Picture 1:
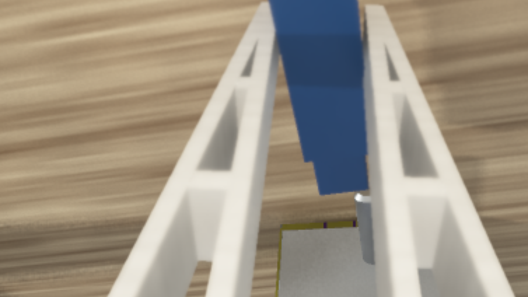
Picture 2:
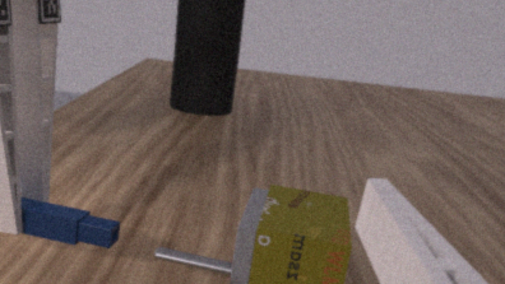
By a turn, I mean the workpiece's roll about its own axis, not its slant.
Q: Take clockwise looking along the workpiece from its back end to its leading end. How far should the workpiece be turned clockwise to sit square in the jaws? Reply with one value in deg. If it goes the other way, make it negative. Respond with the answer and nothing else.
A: +5

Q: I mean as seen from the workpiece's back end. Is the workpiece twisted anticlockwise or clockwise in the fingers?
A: Anticlockwise
